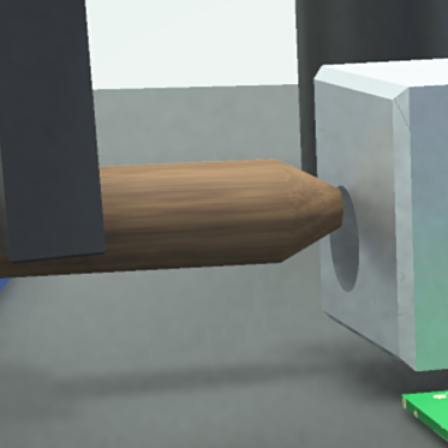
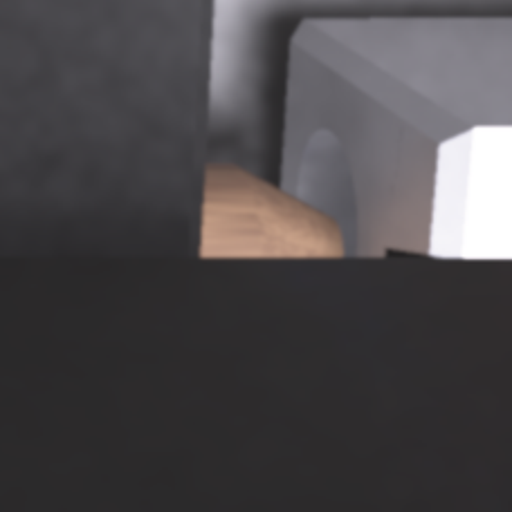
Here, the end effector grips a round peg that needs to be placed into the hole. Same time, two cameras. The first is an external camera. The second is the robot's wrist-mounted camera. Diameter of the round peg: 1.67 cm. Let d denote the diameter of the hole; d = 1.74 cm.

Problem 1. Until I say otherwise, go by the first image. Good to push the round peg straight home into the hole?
Not yet. Shift the round peg 5 mm down in the image and 3 mm away from the camera. Then push it straight in.
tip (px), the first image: [338, 207]
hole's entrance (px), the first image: [344, 239]
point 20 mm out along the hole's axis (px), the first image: [224, 248]
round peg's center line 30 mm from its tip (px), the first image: [154, 217]
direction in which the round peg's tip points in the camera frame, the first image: [0.97, -0.06, 0.23]
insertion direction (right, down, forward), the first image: [0.96, -0.08, 0.26]
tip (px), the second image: [330, 249]
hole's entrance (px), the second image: [325, 213]
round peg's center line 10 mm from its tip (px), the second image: [231, 247]
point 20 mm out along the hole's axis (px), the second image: [131, 215]
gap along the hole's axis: 1 mm
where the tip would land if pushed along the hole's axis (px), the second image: [343, 248]
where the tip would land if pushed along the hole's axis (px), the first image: [345, 207]

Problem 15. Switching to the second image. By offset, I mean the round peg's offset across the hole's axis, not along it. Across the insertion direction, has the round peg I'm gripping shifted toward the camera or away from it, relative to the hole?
It has shifted toward the camera.

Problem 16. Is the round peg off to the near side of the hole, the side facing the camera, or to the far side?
near
